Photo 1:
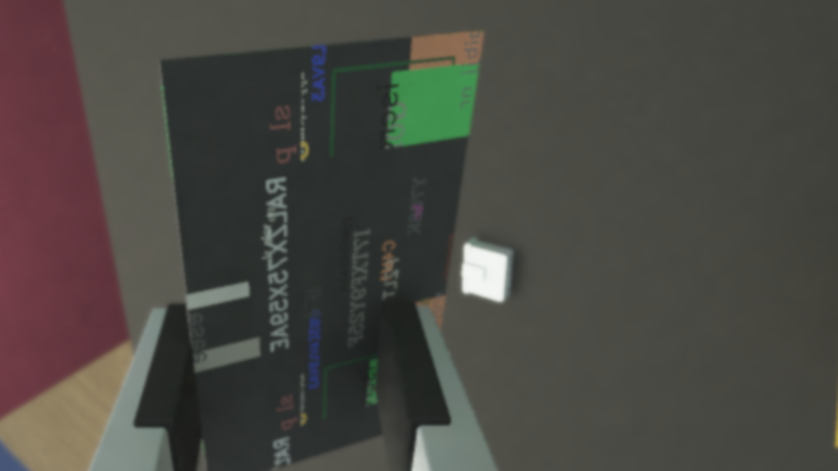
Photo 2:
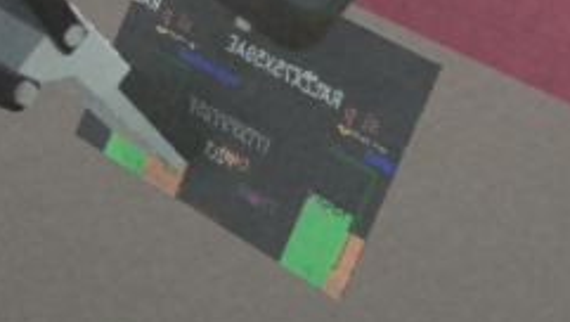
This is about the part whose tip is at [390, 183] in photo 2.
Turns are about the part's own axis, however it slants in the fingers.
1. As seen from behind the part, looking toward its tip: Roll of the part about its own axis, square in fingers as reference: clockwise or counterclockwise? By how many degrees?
23° clockwise
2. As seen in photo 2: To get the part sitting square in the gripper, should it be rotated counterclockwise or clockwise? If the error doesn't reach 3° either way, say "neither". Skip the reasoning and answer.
Clockwise
